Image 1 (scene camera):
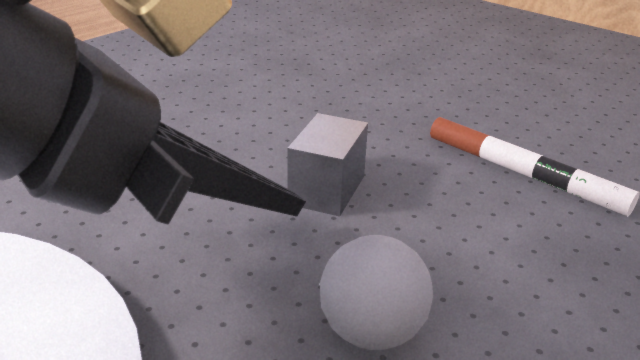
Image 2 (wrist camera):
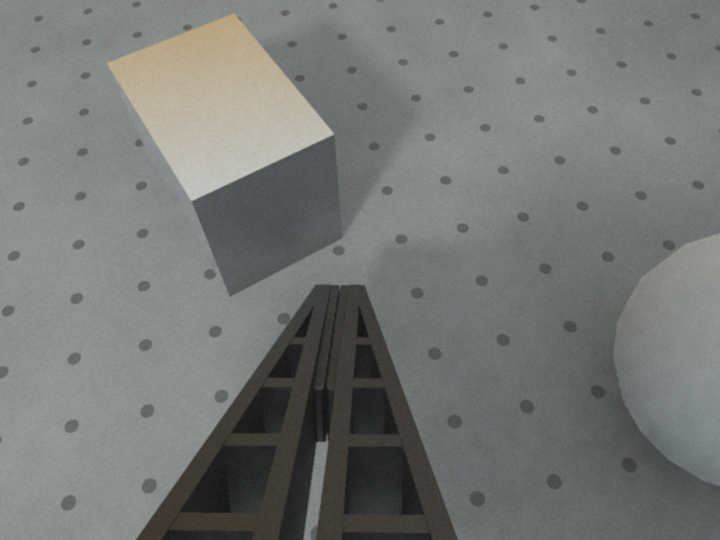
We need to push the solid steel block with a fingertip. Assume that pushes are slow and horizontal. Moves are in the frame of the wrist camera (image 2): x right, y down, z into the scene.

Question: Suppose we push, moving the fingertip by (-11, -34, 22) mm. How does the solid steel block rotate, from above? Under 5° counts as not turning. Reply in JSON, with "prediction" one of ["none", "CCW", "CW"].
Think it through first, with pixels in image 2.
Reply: The push goes from (340, 306) to (298, 161).
In image 2, it goes mostly up.
The center of mass is at (231, 156). Projected to the push's height, it's at (230, 149).
The push's line passes right of the center of mass.
Pushing up, right of the center of mass, turns it counterclockwise.
Answer: {"prediction": "CCW"}

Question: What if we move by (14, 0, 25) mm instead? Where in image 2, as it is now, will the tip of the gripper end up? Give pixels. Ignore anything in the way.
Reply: (399, 299)

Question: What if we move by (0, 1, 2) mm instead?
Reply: (340, 312)

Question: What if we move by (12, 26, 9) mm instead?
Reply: (393, 420)
